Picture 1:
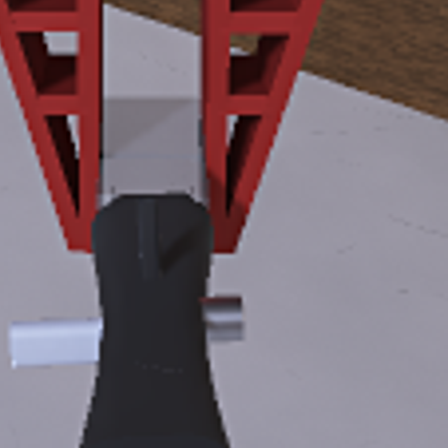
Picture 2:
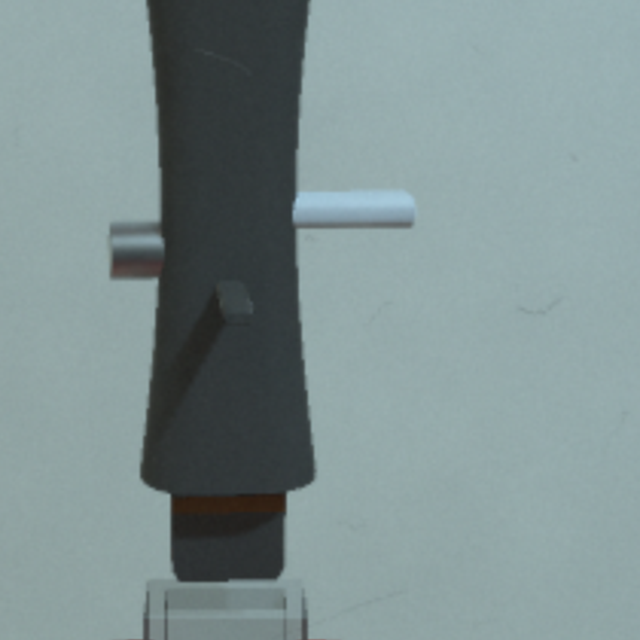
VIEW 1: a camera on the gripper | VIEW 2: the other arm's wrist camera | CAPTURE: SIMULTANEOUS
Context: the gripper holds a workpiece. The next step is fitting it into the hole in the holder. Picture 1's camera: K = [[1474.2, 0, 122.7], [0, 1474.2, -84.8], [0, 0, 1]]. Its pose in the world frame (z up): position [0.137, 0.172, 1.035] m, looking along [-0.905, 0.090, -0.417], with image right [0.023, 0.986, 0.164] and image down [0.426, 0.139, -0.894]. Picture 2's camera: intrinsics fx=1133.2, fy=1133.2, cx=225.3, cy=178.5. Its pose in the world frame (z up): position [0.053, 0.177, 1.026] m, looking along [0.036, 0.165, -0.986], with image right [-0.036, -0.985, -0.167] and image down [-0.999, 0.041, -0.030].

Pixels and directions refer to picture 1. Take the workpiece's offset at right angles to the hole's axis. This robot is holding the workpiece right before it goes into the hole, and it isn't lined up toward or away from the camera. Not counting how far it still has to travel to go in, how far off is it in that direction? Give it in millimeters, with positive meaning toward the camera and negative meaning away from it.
+4 mm
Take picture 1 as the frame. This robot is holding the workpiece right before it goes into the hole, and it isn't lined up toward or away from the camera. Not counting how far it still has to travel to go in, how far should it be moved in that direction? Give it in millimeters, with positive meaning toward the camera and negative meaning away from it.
-4 mm
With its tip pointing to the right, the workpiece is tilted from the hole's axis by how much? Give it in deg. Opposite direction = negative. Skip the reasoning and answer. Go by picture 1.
0
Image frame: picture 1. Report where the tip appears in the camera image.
[151, 202]
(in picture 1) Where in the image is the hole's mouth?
[152, 221]
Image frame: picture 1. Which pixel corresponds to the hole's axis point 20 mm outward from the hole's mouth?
[154, 344]
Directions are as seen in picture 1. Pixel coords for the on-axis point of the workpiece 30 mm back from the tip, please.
[154, 405]
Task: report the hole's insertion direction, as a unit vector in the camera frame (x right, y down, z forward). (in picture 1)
[0.01, -0.27, 0.96]
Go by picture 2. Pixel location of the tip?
[227, 574]
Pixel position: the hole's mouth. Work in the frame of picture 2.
[225, 598]
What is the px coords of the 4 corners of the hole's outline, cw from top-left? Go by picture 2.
[166, 587], [284, 587], [286, 608], [164, 608]
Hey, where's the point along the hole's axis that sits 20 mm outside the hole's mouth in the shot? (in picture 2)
[225, 284]
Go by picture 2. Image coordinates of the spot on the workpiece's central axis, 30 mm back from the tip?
[227, 62]
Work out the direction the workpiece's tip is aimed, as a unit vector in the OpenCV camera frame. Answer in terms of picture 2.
[0.00, 0.99, 0.13]
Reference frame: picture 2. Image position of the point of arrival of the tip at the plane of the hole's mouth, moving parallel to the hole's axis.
[227, 628]
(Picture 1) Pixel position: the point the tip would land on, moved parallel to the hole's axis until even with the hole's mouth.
[151, 184]
